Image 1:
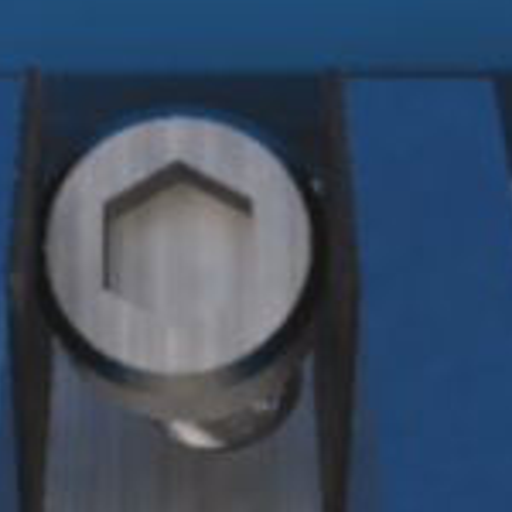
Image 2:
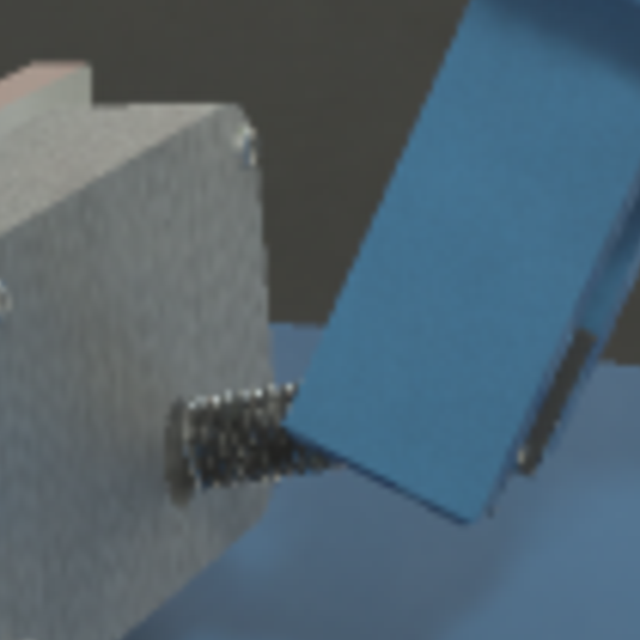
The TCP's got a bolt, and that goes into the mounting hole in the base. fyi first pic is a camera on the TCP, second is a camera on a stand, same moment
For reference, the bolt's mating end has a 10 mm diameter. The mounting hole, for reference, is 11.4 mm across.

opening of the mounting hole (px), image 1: [218, 368]
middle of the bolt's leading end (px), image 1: [211, 374]
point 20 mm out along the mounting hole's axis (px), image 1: [217, 256]
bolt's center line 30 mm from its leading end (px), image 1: [182, 262]
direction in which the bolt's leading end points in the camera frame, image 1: [0.06, 0.33, 0.94]
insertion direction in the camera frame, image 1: [0.02, 0.45, 0.89]
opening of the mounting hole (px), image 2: [180, 454]
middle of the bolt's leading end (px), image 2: [196, 444]
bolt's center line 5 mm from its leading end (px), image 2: [241, 437]
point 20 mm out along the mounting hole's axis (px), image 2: [365, 453]
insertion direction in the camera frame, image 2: [-0.97, 0.01, 0.25]
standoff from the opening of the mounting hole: 1.6 mm
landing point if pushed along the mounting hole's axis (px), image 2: [181, 444]
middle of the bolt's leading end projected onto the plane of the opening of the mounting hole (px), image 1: [211, 382]

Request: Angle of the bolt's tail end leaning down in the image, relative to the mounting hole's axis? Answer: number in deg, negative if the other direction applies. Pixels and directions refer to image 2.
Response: -8

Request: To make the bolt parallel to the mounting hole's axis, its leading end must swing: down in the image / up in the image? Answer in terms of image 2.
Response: up

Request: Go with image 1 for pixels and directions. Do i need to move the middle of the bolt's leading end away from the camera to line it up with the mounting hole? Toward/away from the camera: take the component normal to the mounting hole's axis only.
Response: yes
